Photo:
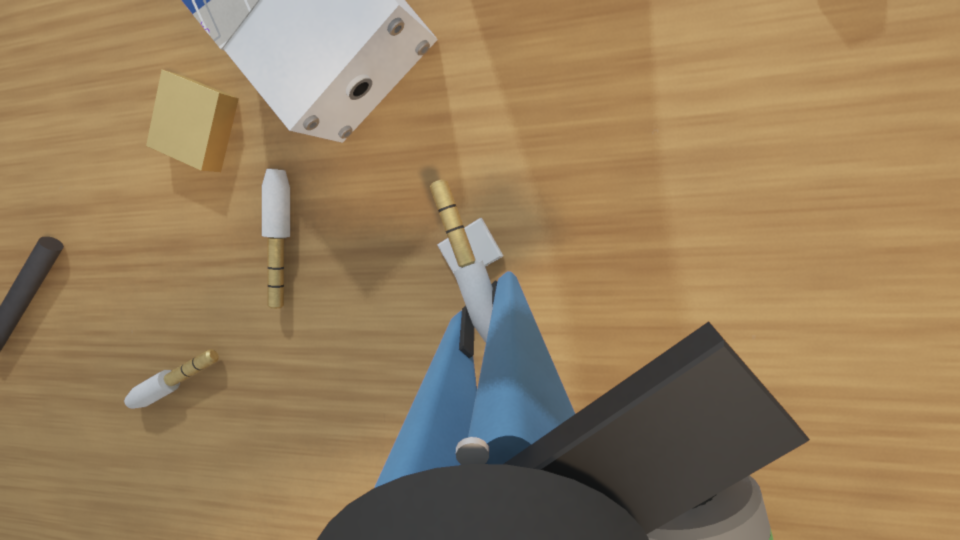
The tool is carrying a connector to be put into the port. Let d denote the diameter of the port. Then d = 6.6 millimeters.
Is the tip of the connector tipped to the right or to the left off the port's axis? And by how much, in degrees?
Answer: 20 degrees right

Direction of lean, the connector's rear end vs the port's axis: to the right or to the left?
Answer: left

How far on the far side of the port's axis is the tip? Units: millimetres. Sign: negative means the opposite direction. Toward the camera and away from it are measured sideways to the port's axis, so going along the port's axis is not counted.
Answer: 1

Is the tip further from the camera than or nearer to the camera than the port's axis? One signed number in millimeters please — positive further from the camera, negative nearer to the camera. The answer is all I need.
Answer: 1

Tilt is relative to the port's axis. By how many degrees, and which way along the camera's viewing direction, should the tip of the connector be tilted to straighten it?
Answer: 5° away from the camera

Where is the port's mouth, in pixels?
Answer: [360, 89]

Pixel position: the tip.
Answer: [437, 181]

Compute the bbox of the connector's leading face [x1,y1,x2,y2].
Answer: [431, 179, 443, 184]

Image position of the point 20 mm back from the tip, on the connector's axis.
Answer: [458, 237]

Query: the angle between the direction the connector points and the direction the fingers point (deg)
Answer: 69

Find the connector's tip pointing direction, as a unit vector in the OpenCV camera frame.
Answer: [-0.34, -0.94, -0.05]

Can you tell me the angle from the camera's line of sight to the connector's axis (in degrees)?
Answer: 81

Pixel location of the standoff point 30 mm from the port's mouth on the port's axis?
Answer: [416, 156]

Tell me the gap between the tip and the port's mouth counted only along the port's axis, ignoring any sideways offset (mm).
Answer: 41

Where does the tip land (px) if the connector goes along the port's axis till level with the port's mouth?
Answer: [361, 89]

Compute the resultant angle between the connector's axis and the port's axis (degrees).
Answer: 21
